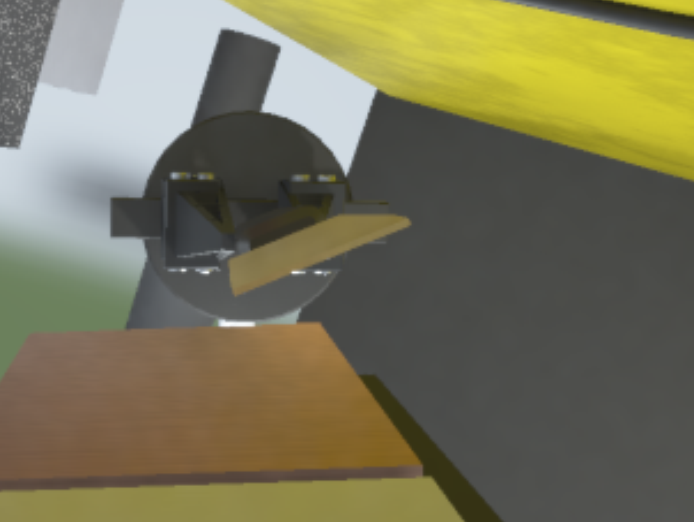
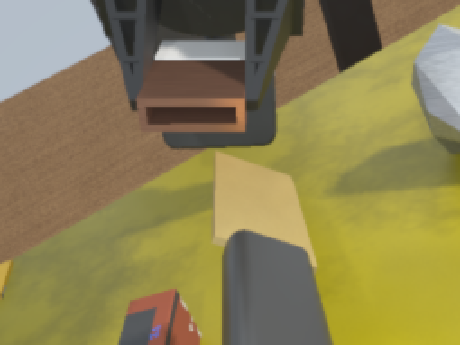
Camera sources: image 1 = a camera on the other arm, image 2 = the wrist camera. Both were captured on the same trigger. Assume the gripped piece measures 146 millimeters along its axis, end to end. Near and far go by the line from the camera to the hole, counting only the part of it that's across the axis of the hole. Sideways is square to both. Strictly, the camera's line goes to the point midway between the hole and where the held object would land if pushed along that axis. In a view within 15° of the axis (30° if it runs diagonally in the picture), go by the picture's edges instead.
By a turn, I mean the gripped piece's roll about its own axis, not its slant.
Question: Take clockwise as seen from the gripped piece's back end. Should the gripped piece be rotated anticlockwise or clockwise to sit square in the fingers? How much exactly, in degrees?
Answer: anticlockwise, 23°
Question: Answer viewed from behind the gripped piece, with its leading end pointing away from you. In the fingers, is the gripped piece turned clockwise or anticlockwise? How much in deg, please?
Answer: clockwise, 23°
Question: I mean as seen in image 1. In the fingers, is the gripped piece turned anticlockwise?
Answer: yes
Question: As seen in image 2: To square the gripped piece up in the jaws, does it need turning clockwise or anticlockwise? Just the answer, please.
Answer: anticlockwise
